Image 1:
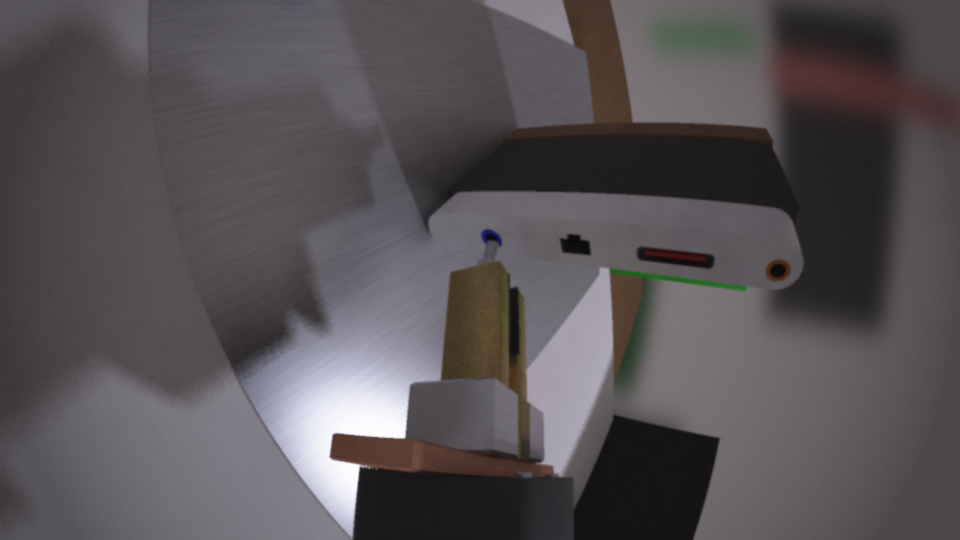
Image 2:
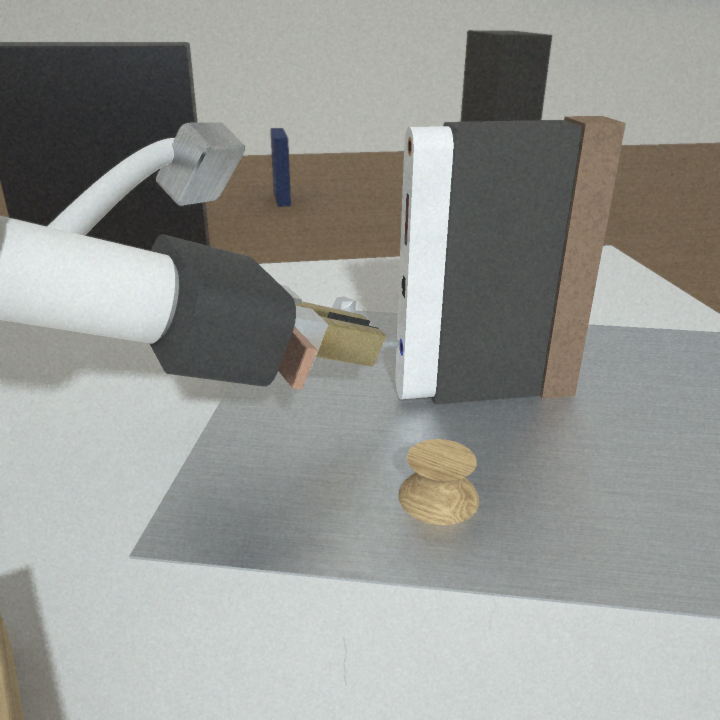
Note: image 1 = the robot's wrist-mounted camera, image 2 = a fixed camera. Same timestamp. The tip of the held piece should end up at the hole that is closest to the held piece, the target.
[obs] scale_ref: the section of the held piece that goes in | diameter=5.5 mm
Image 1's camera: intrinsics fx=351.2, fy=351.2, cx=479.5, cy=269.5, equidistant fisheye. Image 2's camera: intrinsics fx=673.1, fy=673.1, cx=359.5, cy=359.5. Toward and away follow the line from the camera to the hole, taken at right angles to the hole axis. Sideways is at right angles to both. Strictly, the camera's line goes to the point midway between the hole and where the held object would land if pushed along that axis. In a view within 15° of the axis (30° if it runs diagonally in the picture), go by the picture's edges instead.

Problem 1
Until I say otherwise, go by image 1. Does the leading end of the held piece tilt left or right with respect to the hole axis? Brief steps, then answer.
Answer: Leading end at (493, 242)
10 mm back along its center line: (488, 262)
If it were straight, that would be at (481, 257)
The difference has a component of 8.9 px right
At about 2.46 px/mm, that's 8.9 / 2.46 = 3.6 mm
Its rear end leans asin(3.6 / 10) = 21° that way, so its leading end points left
Answer: left
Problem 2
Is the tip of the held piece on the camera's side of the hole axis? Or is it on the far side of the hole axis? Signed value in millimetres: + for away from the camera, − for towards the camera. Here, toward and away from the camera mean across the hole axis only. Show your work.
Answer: Image 1: leading end at (493, 242), hole at (491, 239)
Image 2: leading end at (397, 343), hole at (401, 347)
Let g be the gap along the axis, d the offset away from image 1's camera, and s the offset to the right in image 1
s ≈ 1.7 mm
In image 1 it looks 0.7 mm out along the axis: 0.75 g + 0.66 d = 0.7
In image 2 it looks -2.2 mm across the axis (down is positive): 0.96 d - 0.28 s = -2.2
Solving: g = 2.5 mm, d = -1.8 mm
Answer: -1.8
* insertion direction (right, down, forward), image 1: [0.50, -0.63, 0.60]
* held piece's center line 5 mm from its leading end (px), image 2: (390, 343)
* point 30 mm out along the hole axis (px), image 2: (350, 350)
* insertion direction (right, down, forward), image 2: [0.99, -0.07, 0.15]
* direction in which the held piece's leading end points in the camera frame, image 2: [0.86, -0.04, 0.51]
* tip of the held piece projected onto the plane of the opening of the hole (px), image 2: (401, 343)
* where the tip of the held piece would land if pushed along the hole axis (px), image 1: (496, 239)
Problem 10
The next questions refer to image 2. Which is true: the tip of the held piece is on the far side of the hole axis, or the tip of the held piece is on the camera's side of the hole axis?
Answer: camera's side
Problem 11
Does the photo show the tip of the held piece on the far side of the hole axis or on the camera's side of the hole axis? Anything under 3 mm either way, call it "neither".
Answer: neither
